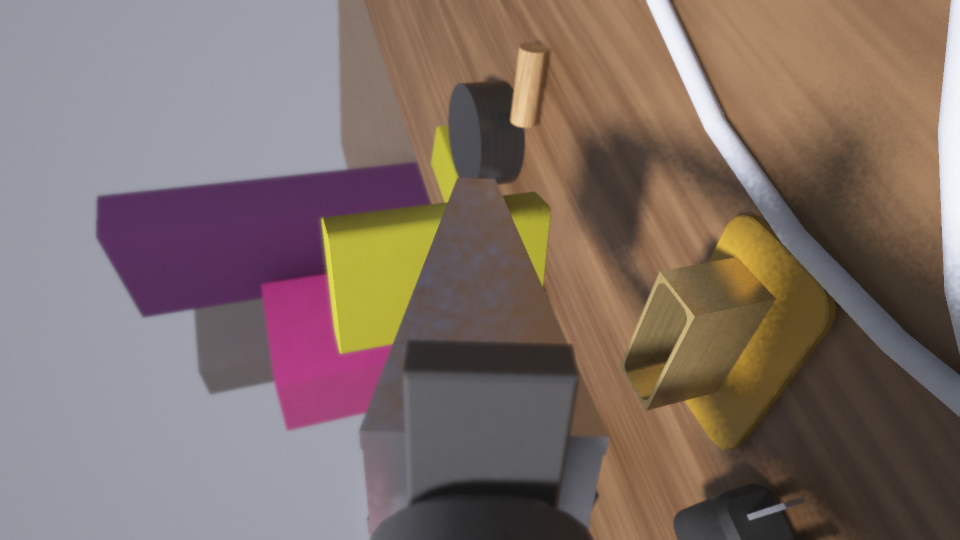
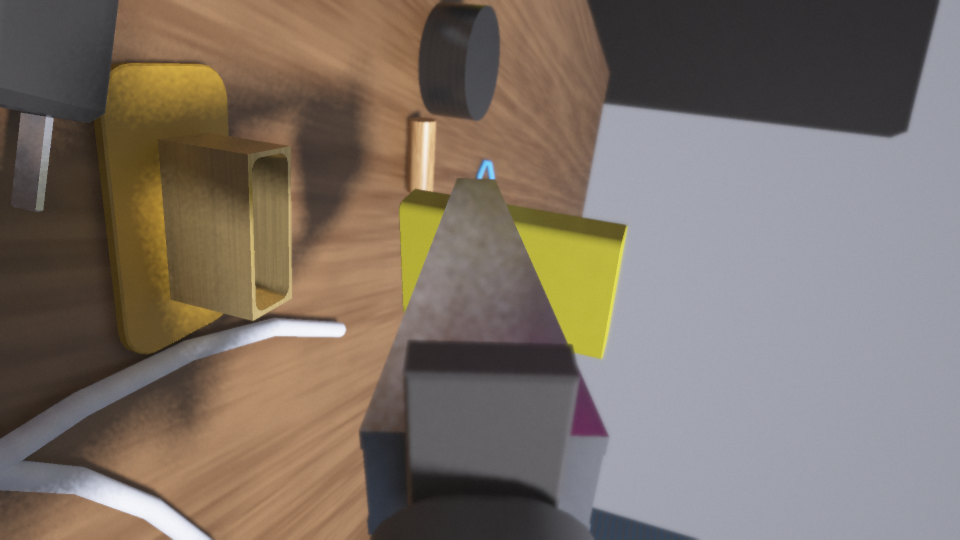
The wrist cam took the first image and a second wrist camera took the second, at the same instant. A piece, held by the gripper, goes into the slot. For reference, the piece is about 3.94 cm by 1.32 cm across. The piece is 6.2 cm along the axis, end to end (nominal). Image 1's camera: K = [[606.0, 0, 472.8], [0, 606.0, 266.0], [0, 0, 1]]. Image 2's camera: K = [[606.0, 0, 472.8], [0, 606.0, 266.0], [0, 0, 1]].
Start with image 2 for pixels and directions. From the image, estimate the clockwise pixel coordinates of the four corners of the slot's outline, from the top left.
(251, 159), (287, 151), (289, 295), (256, 314)
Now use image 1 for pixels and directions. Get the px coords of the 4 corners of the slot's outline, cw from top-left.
(660, 277), (690, 316), (645, 404), (622, 367)
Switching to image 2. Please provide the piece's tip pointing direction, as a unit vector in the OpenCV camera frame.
[-0.95, -0.19, 0.26]
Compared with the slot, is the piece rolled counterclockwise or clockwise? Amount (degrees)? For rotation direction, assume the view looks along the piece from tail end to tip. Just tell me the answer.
counterclockwise, 12 deg
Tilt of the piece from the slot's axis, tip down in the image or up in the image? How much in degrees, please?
0 deg
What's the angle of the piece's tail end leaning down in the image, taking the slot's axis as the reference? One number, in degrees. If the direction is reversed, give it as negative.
0
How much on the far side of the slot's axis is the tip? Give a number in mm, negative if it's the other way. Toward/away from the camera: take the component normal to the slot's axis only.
+35.2
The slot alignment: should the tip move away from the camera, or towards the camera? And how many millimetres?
towards, 35.2 mm
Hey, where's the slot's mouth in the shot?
(271, 233)
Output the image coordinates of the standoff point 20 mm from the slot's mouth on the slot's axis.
(339, 247)
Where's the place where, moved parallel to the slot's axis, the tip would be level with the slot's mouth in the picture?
(338, 238)
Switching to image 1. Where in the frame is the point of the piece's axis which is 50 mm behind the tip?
(375, 281)
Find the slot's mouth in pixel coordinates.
(652, 344)
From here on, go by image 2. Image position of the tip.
(409, 253)
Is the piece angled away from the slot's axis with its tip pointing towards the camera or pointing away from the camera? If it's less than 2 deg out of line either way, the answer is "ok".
ok
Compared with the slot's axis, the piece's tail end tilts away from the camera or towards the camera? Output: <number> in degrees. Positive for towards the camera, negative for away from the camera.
0
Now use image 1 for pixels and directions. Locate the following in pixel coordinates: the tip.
(536, 255)
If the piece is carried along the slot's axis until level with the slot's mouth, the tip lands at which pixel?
(607, 244)
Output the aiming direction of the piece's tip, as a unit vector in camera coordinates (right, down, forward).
[0.95, -0.15, 0.29]
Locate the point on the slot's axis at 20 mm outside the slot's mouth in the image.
(592, 358)
